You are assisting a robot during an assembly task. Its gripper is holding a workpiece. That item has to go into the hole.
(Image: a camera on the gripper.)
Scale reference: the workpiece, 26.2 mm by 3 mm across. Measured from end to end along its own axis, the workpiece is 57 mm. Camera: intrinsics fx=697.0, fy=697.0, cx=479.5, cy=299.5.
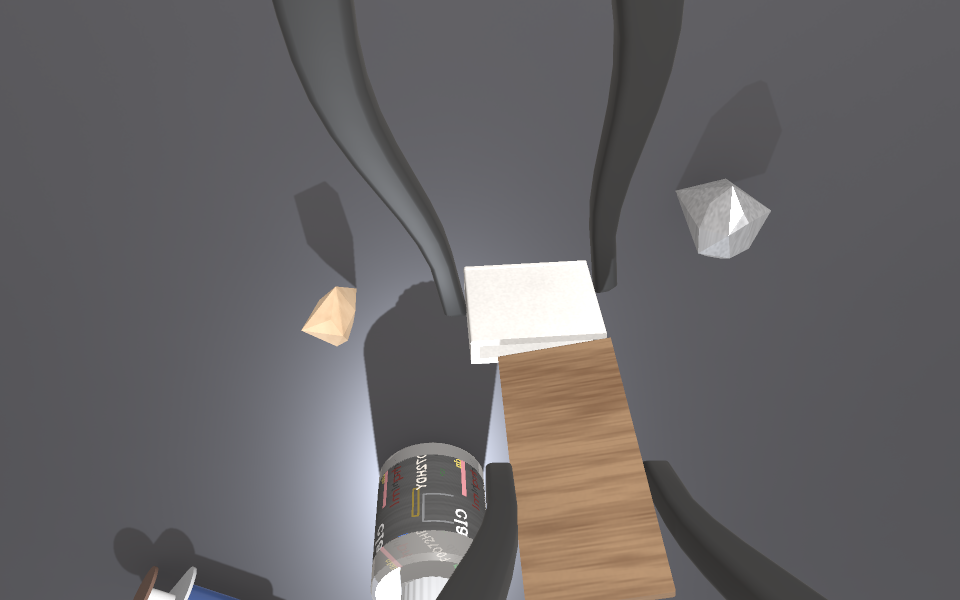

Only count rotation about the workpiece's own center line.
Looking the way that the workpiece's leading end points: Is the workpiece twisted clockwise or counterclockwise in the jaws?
counterclockwise
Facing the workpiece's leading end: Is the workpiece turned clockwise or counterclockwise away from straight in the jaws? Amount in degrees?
clockwise, 11°
